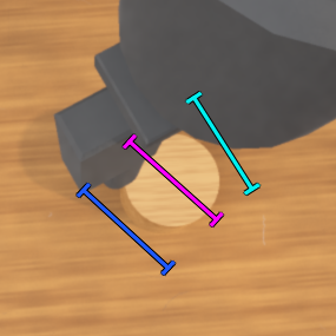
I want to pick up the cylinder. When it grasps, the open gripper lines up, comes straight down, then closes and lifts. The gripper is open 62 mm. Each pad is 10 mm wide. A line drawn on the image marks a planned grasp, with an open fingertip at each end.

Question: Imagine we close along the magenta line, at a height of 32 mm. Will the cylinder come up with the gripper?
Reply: Yes.
